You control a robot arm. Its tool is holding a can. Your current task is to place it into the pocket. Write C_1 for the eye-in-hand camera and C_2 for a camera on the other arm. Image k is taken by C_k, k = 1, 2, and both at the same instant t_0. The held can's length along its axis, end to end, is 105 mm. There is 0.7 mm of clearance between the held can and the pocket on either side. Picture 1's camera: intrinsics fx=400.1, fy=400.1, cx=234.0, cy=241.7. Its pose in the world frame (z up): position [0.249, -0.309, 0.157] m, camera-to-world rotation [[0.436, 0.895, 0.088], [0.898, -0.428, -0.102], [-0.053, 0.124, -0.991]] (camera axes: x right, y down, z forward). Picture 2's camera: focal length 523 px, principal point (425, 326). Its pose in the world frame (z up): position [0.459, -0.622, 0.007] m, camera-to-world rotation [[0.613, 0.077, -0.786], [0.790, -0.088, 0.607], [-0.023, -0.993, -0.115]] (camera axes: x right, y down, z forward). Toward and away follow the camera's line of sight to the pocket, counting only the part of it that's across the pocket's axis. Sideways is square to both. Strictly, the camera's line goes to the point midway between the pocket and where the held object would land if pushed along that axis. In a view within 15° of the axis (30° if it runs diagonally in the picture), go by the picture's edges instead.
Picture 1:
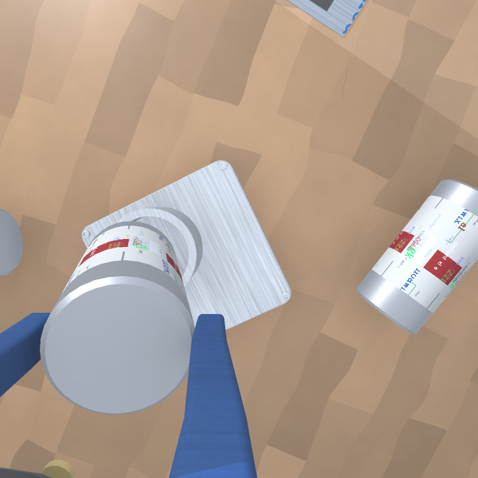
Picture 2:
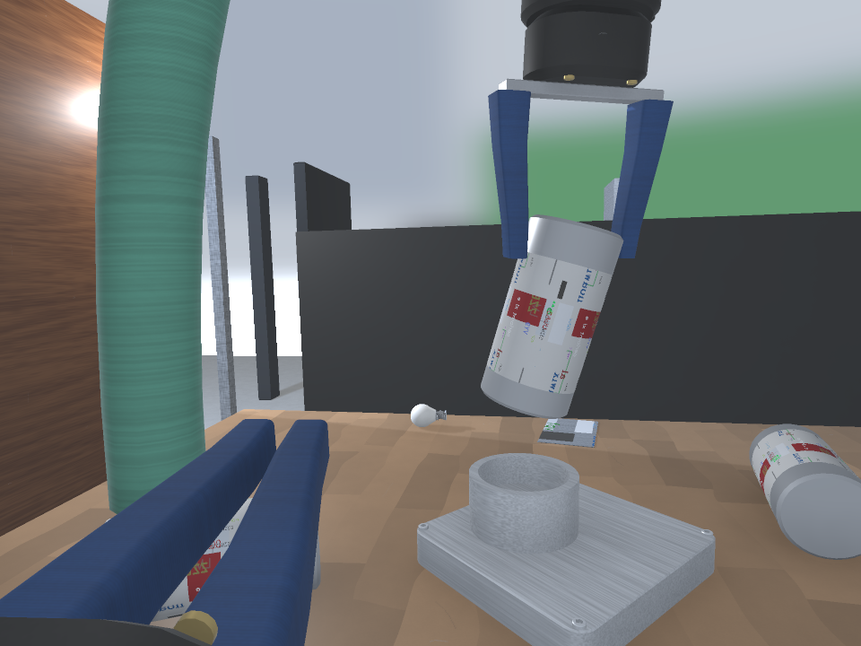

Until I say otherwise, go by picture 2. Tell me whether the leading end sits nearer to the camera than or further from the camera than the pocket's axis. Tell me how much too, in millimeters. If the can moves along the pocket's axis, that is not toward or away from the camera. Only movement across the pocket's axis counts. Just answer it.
further, 1 mm
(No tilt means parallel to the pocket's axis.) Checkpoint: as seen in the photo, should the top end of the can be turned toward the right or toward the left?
left
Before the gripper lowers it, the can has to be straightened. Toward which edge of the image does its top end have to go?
Left
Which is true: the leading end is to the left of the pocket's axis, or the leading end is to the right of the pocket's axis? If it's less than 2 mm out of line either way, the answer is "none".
none
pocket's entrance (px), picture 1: (150, 254)
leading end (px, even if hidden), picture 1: (131, 264)
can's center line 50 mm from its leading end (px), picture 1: (128, 293)
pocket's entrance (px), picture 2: (523, 472)
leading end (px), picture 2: (522, 401)
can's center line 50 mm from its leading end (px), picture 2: (547, 320)
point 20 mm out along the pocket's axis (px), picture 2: (523, 439)
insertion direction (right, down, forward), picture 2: [0.02, 0.99, 0.11]
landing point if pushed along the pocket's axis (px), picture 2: (522, 471)
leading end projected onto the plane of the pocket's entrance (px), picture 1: (150, 253)
